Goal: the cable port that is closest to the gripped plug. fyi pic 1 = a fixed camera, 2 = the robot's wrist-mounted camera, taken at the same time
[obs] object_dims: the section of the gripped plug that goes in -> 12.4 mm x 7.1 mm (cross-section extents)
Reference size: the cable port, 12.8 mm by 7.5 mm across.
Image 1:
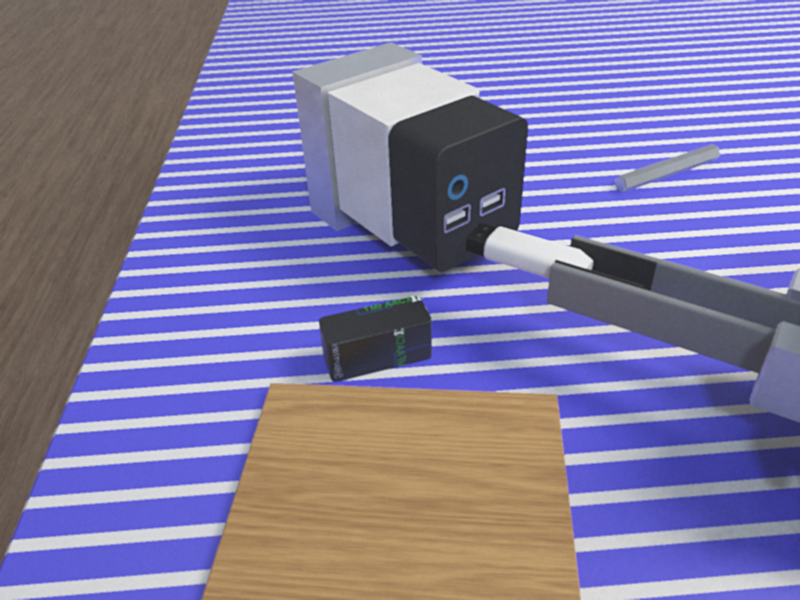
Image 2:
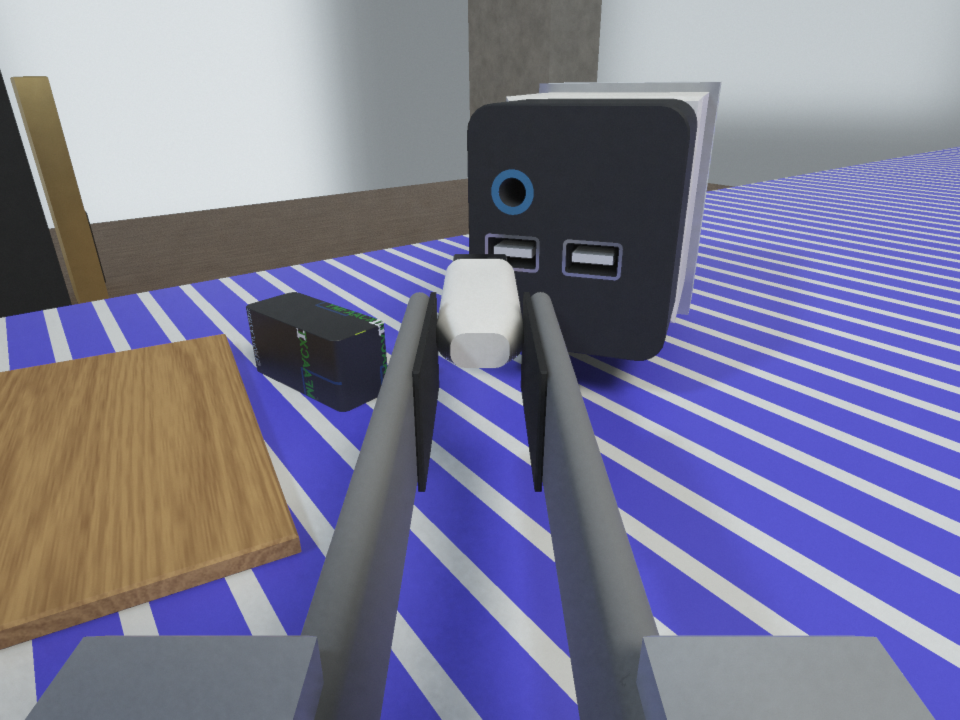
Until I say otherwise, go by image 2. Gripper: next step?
Tilt the gripped plug's back end 21° to the left, pivoting on its leading end. Move the gripped plug 3.4 mm to the right and 0.6 mm toward the top of the picture. Then push it straight in.
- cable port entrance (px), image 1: [457, 218]
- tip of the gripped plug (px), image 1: [473, 236]
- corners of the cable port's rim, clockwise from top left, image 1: [445, 216], [468, 205], [468, 220], [445, 231]
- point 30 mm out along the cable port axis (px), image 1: [507, 249]
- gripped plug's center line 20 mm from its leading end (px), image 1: [518, 250]
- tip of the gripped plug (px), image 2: [479, 268]
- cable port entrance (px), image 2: [511, 253]
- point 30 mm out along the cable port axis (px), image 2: [468, 288]
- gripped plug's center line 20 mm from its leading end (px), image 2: [479, 295]
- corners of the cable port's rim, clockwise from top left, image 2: [487, 236], [536, 240], [535, 269], [488, 265]
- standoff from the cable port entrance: 13.7 mm
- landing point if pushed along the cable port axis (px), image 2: [498, 254]
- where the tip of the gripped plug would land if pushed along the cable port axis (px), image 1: [451, 222]

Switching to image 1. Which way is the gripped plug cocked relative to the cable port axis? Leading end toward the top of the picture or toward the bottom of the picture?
down

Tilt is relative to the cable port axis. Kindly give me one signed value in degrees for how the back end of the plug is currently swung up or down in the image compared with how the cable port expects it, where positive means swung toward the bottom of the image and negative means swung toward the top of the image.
-14°

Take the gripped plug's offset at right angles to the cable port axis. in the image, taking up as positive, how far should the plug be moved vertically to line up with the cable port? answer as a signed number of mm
+2.8 mm

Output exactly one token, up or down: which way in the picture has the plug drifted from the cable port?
down

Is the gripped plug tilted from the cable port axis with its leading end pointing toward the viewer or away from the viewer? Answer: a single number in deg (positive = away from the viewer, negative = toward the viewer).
-15
